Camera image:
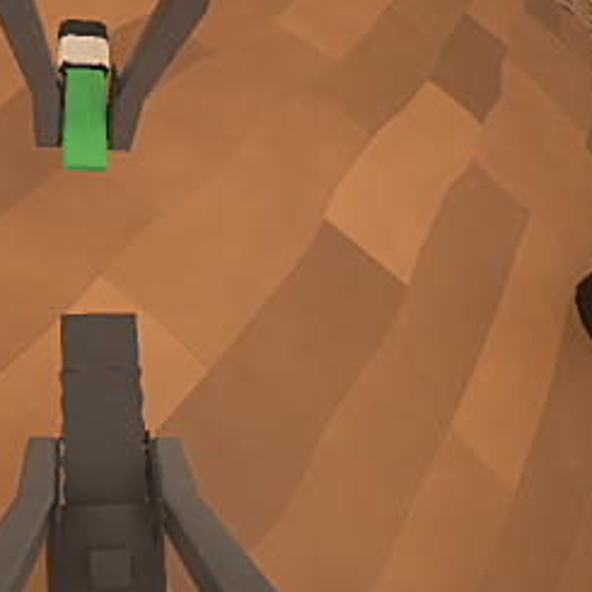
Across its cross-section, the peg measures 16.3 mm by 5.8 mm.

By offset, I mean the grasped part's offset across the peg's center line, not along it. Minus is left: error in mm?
3.6 mm
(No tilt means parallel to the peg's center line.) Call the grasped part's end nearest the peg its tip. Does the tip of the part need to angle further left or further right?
Further right
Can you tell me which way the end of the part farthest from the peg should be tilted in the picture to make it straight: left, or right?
Left
